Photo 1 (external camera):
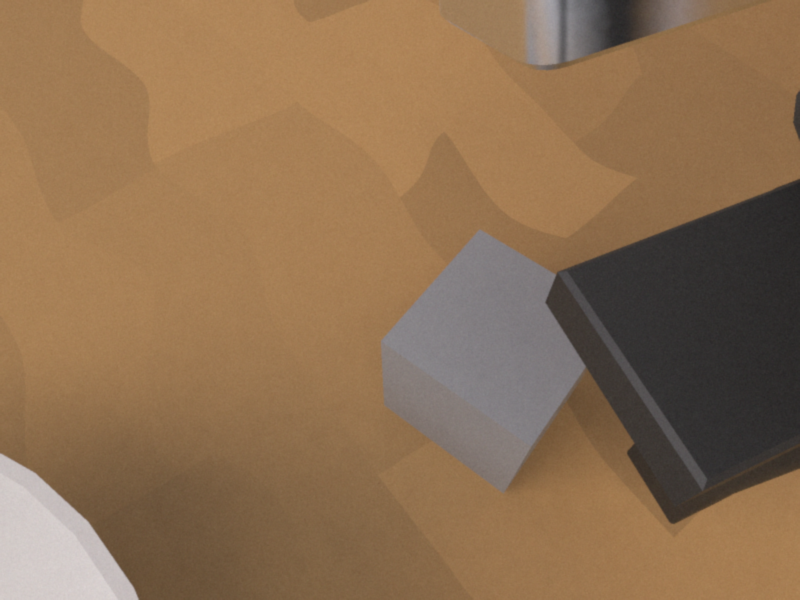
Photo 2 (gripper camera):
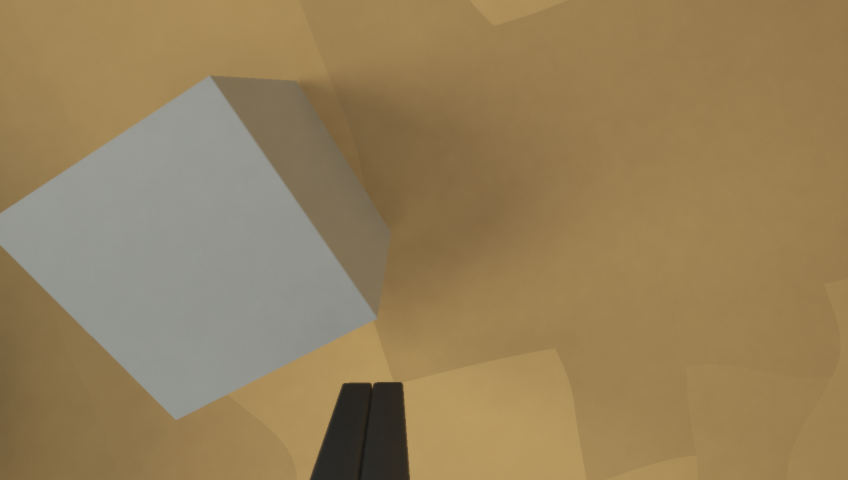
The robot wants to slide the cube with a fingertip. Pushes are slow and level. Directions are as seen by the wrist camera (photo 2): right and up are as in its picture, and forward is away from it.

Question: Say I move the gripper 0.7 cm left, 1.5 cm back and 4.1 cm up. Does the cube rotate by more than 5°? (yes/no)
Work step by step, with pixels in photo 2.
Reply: The push goes from [374, 415] to [330, 239].
In photo 2, it goes mostly up.
The center of mass is at [243, 230]. Projected to the push's height, it's at [235, 236].
The push's line passes right of the center of mass.
Pushing up, right of the center of mass, turns it counterclockwise.
Answer: yes

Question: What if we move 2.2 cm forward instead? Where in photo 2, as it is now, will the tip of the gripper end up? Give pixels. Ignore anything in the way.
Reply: [383, 382]

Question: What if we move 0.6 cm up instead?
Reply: [374, 387]

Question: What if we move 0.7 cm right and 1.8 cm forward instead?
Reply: [408, 387]

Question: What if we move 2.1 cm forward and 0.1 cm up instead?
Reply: [383, 379]
